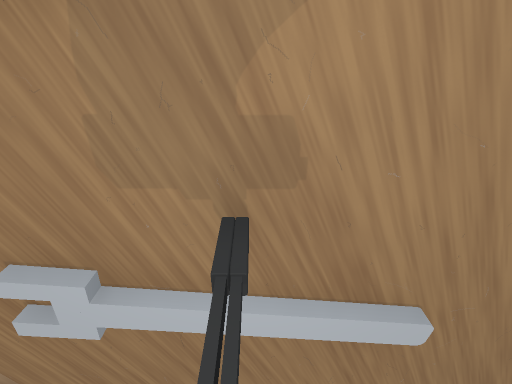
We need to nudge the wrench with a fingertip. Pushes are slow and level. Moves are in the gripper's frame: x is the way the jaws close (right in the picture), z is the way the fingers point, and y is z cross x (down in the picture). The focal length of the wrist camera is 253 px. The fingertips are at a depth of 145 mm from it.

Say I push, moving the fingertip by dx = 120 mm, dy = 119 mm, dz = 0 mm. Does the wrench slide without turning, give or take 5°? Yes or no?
No

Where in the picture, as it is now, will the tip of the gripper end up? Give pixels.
(390, 348)

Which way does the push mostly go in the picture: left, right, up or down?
right

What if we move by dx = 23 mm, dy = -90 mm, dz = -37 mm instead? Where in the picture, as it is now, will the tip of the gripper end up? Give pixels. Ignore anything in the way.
(301, 39)
